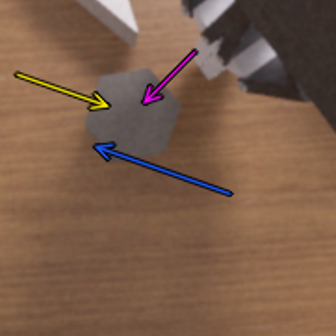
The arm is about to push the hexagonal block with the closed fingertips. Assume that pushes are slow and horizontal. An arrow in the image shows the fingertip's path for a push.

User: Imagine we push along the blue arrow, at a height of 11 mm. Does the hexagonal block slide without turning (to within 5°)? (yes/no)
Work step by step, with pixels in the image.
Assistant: The push goes from (230, 194) to (96, 147).
In the image, it goes mostly left.
The center of mass is at (131, 117).
The push's line passes below the center of mass.
Pushing left, below the center of mass, turns it clockwise.
Answer: no
